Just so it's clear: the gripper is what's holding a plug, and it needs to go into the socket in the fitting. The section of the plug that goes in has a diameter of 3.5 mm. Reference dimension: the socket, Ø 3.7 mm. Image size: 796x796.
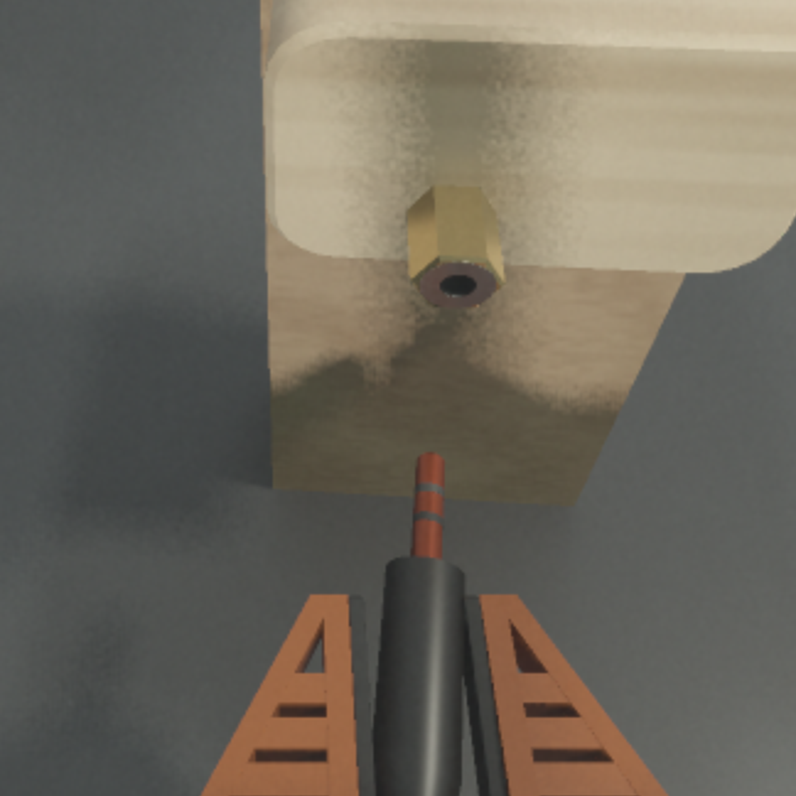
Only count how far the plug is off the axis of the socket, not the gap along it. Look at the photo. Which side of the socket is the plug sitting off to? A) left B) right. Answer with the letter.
A
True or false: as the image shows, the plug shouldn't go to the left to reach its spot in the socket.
True
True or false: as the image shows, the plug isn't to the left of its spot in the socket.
False
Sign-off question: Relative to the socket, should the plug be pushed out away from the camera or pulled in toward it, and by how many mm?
In toward the camera, 31.2 mm
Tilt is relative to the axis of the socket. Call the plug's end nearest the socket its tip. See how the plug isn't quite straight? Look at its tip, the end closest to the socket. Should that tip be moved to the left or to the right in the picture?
Left
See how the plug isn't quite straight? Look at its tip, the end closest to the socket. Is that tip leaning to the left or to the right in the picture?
Right
